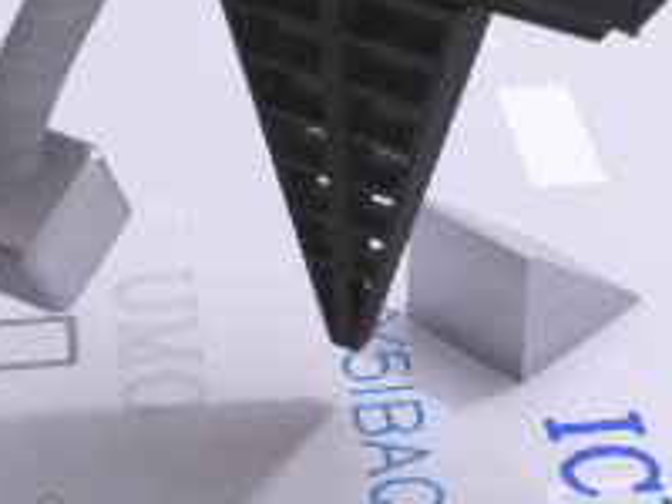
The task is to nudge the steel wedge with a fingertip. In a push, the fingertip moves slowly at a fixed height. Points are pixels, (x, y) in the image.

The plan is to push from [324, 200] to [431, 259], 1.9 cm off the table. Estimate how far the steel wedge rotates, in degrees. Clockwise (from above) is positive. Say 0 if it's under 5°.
-16
